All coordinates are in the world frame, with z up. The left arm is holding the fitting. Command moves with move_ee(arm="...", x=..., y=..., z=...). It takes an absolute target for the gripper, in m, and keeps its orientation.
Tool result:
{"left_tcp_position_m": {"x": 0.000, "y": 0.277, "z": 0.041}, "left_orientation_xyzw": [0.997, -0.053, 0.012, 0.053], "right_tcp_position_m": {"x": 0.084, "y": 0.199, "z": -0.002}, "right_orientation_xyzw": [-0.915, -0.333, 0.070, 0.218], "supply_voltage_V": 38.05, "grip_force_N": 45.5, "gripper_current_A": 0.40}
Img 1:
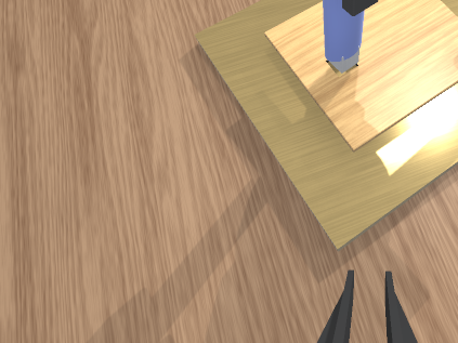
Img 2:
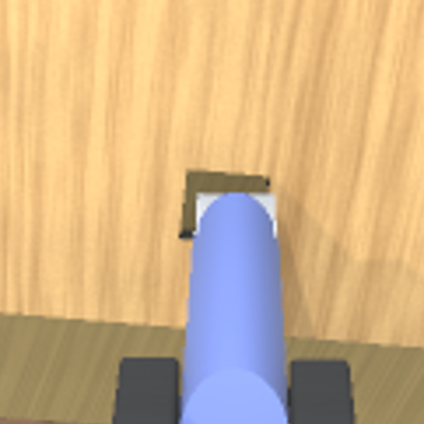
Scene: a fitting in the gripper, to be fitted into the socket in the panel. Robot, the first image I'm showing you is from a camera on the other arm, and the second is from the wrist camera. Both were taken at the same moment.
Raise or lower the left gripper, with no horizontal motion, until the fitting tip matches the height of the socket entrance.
move_ee(arm="left", x=0.000, y=0.277, z=0.038)
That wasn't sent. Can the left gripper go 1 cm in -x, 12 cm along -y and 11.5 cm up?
move_ee(arm="left", x=-0.010, y=0.157, z=0.156)
